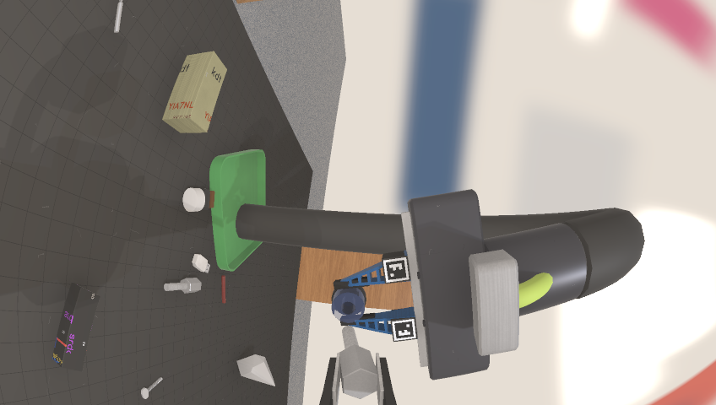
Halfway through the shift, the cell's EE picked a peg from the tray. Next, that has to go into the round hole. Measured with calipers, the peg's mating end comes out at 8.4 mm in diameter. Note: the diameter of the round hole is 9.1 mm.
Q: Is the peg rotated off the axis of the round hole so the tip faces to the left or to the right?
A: Left
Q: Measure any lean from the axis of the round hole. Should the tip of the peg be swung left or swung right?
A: It should be swung right.
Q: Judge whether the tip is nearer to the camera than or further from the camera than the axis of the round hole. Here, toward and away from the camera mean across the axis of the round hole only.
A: Further
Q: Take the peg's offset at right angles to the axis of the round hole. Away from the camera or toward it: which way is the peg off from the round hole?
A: away
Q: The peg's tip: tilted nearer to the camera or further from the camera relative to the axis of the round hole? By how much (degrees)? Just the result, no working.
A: Further, 1 degree
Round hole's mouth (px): [348, 308]
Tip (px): [348, 331]
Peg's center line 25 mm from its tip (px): [352, 348]
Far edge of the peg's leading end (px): [347, 336]
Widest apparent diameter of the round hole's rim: 14 px
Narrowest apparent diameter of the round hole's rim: 12 px
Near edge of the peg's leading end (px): [348, 325]
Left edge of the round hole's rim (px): [341, 307]
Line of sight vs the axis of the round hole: 21 degrees
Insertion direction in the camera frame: [0.00, 0.00, 1.00]
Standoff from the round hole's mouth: 6.8 mm
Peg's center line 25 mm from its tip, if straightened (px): [346, 349]
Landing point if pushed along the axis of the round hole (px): [348, 327]
